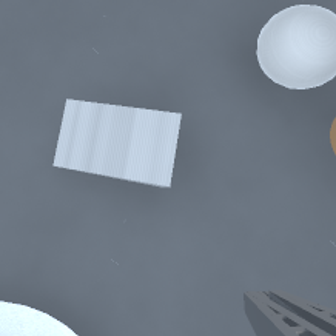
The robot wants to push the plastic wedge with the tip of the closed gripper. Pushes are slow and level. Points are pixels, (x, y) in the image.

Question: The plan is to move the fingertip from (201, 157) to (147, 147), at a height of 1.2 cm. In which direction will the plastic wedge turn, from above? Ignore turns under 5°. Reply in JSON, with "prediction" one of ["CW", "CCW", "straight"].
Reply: {"prediction": "straight"}
